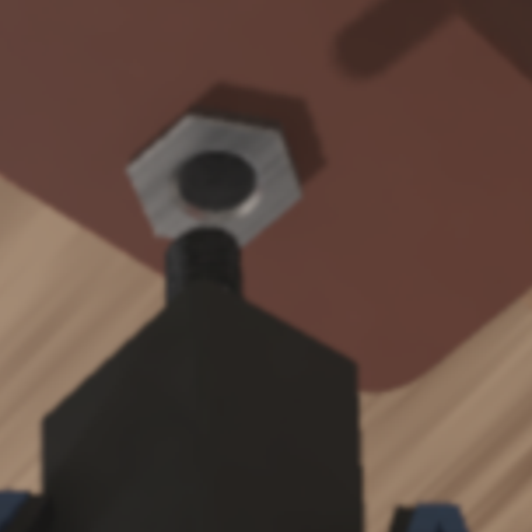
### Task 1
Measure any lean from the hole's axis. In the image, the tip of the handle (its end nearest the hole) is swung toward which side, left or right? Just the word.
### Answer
left
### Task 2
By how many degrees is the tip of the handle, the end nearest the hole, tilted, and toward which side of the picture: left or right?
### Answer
7° to the left
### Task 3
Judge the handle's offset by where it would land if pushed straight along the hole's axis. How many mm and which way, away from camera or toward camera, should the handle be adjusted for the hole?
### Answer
0.9 mm toward the camera.
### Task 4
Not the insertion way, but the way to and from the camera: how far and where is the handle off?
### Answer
0.9 mm too far from the camera
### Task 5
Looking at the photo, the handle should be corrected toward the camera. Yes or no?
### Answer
Yes
